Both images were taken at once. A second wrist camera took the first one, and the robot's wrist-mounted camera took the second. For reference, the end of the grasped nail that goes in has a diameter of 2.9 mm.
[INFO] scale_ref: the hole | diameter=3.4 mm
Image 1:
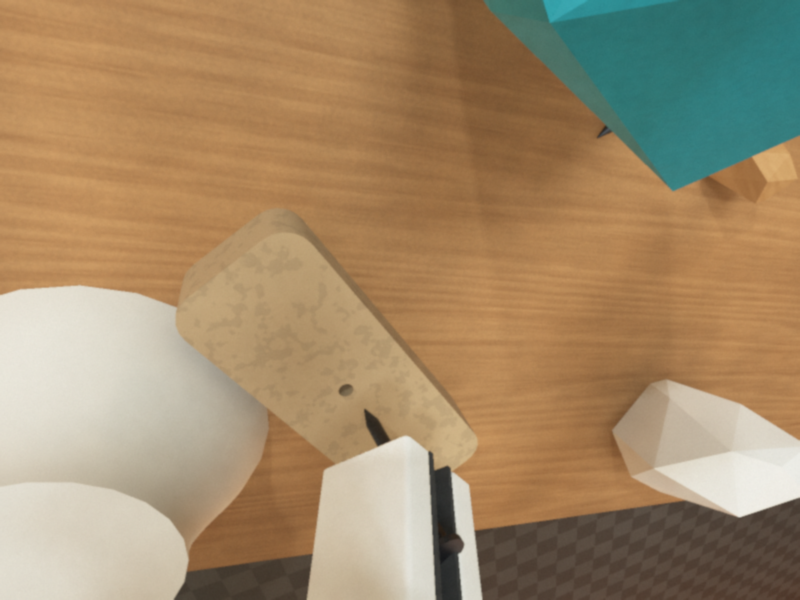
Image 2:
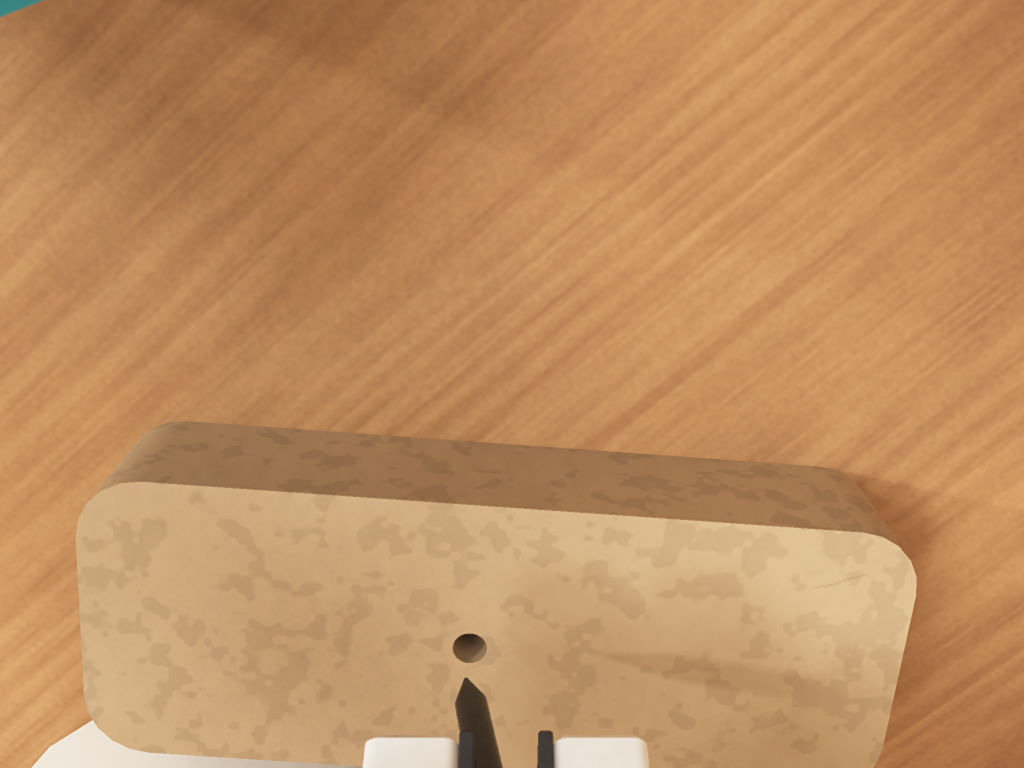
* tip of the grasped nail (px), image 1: (364, 409)
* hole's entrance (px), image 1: (346, 390)
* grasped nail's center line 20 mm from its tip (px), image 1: (406, 483)
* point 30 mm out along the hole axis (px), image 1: (380, 494)
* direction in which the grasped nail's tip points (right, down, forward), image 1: [-0.43, -0.48, 0.77]
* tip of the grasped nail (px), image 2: (465, 679)
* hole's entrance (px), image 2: (469, 648)
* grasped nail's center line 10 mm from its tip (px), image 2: (478, 740)
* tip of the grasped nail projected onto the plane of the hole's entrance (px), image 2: (469, 624)
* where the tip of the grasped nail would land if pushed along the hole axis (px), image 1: (355, 382)
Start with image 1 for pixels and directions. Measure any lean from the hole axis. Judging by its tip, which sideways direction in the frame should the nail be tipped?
Right
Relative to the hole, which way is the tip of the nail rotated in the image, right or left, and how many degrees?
Left, 7 degrees
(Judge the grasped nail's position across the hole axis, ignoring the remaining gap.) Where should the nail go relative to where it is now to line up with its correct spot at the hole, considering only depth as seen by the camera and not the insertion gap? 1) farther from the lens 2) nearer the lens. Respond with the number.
1
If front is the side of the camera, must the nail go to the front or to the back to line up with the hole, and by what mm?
To the back, 1.1 mm.
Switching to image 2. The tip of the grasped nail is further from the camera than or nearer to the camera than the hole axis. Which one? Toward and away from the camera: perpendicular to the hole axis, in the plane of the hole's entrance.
nearer
